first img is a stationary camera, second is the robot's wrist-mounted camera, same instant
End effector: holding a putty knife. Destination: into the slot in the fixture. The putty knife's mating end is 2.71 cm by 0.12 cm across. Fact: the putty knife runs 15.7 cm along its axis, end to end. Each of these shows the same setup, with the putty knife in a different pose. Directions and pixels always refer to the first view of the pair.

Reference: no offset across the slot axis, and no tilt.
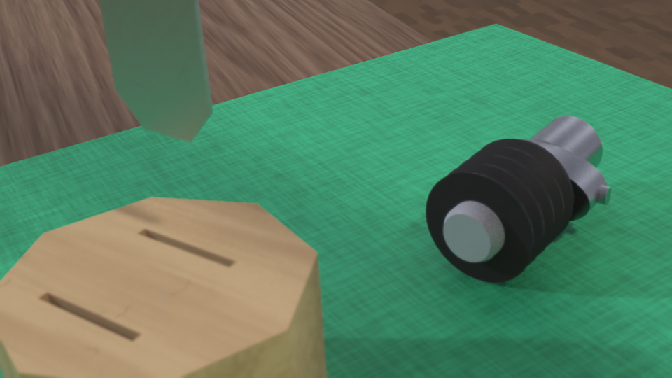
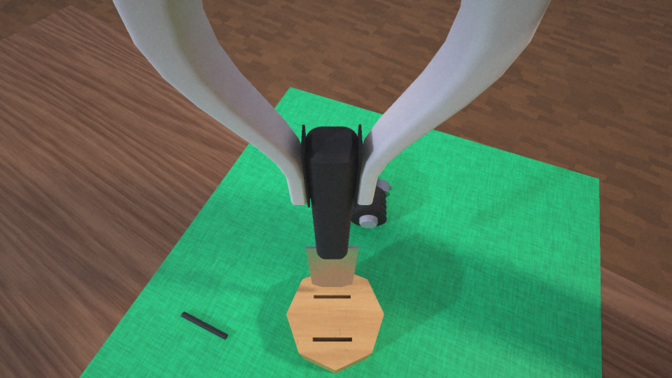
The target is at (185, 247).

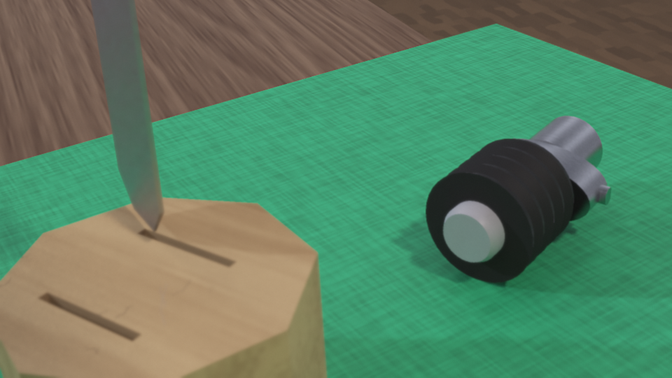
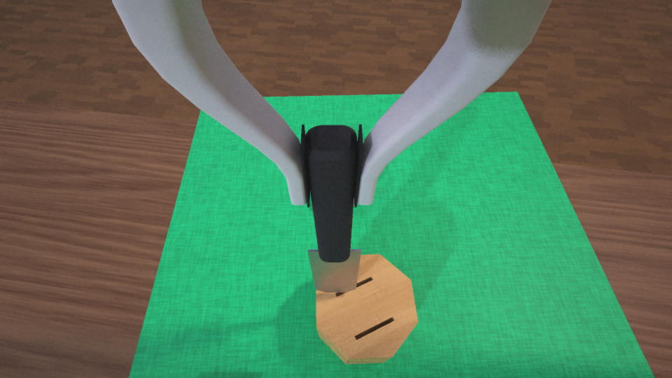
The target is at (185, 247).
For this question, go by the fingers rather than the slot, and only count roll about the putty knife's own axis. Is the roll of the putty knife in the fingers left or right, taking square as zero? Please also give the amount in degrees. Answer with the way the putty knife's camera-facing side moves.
0 degrees

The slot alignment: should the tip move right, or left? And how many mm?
right, 8.2 mm

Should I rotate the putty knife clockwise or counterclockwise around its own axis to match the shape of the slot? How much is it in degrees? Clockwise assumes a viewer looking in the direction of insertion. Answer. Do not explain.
counterclockwise, 25 degrees

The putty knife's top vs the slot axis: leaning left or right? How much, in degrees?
right, 1 degree

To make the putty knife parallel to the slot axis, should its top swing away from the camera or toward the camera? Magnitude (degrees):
toward, 1 degree
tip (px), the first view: (144, 219)

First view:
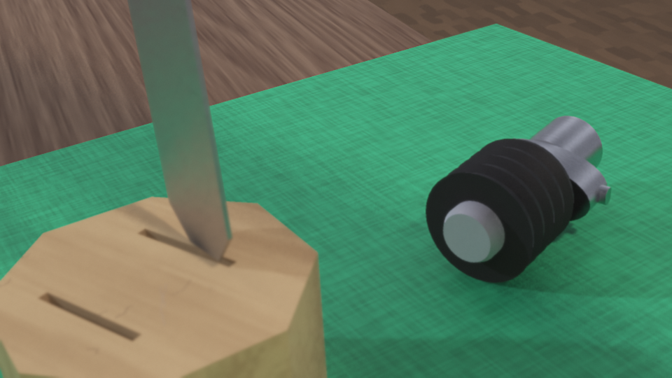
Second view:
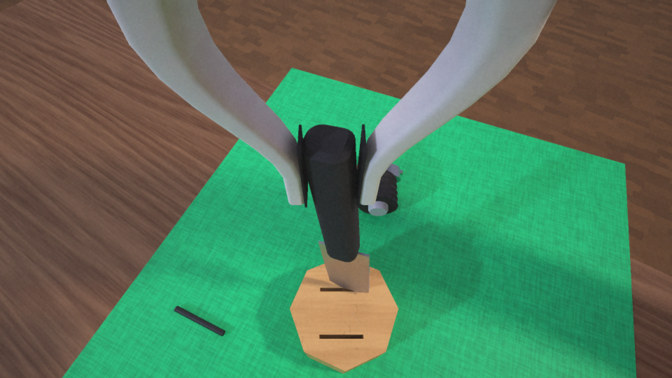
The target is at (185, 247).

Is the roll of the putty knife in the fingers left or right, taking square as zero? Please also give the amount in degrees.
left, 19 degrees

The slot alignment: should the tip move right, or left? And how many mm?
left, 4.3 mm

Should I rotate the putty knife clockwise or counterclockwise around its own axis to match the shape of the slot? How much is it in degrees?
counterclockwise, 19 degrees

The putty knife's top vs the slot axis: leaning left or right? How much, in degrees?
left, 2 degrees

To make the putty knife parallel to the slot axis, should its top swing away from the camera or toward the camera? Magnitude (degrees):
toward, 5 degrees
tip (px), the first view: (205, 250)
